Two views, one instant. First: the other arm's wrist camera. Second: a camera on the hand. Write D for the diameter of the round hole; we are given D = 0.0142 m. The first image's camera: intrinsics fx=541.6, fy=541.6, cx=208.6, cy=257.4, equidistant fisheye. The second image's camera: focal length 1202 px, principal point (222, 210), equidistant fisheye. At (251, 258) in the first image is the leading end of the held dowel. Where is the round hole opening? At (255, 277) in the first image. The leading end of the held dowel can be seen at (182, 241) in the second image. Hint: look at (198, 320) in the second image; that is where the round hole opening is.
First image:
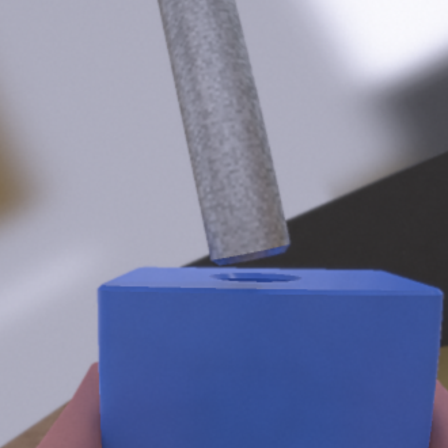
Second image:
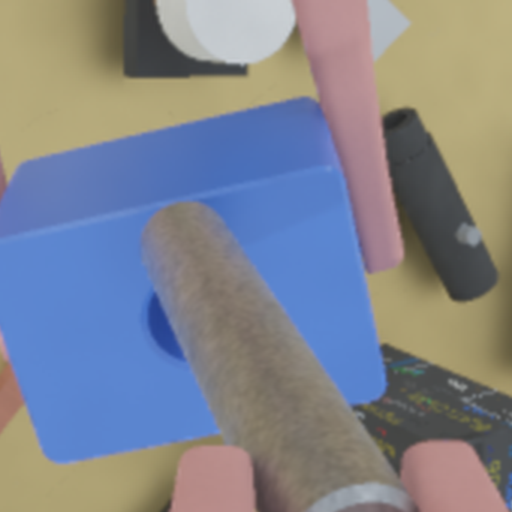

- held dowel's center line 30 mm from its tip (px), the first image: (209, 60)
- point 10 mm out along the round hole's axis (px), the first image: (256, 217)
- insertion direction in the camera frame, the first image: [-0.01, 1.00, 0.06]
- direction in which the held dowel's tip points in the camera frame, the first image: [0.20, 0.98, 0.02]
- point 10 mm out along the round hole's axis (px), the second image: (198, 354)
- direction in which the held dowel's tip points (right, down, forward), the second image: [-0.22, -0.32, 0.92]
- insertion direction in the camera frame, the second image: [-0.01, -0.35, 0.93]
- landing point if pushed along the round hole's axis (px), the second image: (183, 230)
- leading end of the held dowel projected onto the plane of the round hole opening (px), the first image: (251, 285)
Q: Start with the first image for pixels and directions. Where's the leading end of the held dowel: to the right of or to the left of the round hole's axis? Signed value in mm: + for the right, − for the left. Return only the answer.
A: -0.6
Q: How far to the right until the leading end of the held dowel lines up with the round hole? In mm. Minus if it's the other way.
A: +0.6
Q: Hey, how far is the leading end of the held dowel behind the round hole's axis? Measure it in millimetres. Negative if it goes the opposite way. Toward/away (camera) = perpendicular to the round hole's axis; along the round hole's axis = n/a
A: -13.3
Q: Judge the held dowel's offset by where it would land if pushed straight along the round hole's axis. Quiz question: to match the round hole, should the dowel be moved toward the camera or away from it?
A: Away from it
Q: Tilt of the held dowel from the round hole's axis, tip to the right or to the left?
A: right
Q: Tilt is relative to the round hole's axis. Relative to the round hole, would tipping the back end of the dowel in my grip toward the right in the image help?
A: Yes
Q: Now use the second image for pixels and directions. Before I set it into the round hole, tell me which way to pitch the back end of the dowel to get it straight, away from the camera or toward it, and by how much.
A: Away from the camera by 2°
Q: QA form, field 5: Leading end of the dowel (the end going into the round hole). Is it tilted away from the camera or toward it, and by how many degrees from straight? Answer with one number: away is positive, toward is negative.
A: 2°
